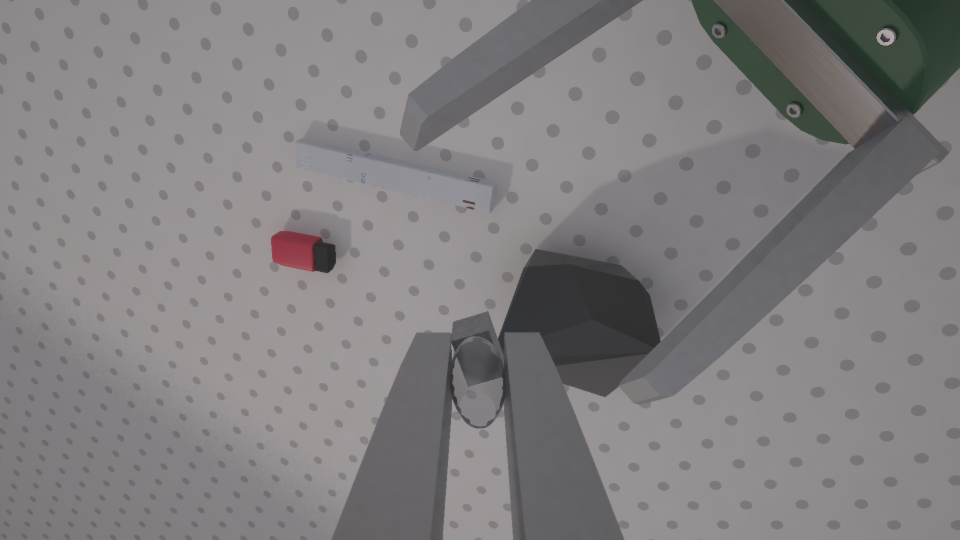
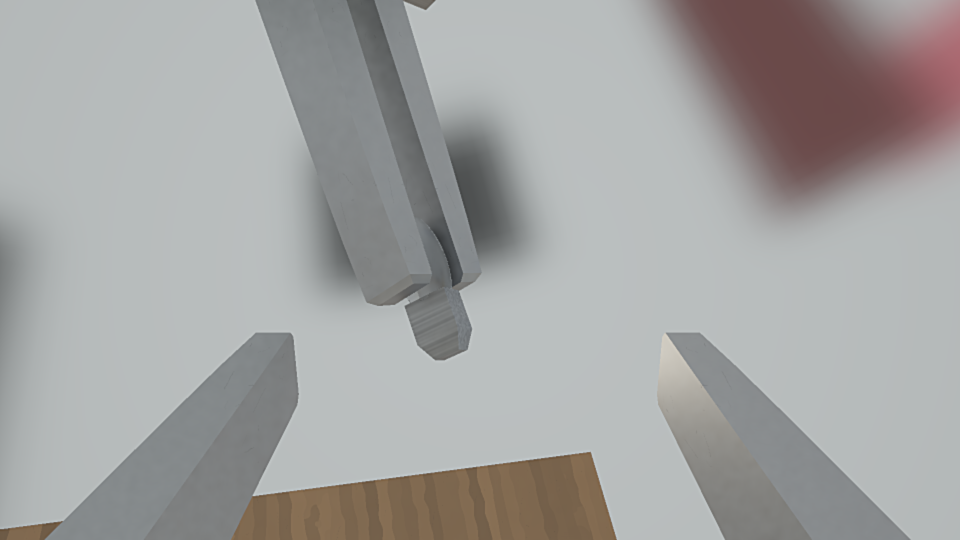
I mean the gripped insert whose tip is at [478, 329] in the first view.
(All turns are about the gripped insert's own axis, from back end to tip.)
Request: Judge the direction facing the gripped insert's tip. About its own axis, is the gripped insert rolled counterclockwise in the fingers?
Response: No
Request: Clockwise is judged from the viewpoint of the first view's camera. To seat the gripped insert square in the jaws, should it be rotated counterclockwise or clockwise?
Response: Clockwise
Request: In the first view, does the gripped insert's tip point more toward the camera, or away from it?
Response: Away
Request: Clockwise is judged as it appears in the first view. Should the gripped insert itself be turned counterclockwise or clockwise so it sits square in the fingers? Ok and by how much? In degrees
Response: 18° clockwise
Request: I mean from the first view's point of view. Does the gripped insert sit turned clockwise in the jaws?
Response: No
